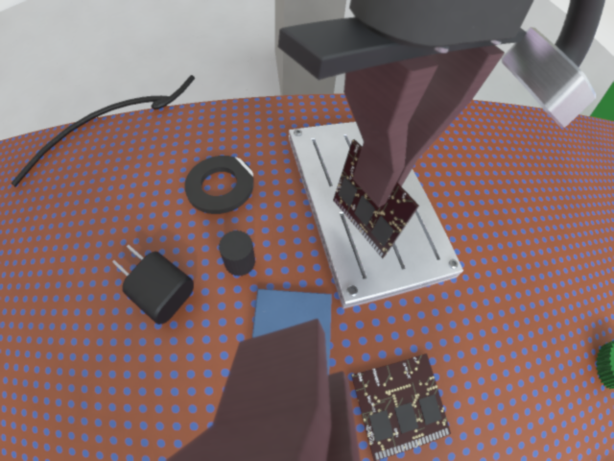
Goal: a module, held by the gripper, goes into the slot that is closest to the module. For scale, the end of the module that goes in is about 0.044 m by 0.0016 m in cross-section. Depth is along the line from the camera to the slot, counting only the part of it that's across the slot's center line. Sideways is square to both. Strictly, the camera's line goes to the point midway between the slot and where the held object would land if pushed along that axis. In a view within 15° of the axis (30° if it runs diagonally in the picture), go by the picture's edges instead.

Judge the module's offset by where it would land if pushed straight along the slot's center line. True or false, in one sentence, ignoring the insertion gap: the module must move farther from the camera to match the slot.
False, it must not move farther from the camera.

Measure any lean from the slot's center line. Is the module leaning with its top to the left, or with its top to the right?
Top to the right

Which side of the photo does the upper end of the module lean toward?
The right.

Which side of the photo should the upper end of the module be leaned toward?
The left.

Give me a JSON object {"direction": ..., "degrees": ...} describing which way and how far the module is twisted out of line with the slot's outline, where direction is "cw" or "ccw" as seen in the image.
{"direction": "ccw", "degrees": 21}

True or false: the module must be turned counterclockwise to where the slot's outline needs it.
False
